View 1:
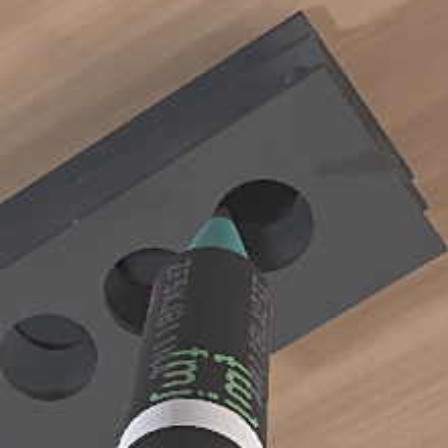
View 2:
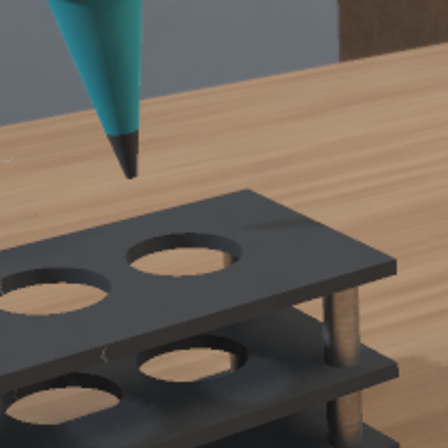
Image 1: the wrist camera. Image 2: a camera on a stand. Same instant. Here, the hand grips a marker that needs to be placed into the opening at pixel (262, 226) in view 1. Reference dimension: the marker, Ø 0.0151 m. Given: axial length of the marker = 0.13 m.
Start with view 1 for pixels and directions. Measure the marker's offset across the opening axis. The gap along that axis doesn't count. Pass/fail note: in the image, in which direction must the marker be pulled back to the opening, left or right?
Right

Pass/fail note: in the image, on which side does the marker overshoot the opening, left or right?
Left

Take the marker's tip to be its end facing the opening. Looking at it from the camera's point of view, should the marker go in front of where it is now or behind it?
behind

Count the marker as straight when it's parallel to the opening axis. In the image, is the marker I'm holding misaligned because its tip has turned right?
Yes

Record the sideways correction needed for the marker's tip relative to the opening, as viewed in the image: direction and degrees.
Left, 6°
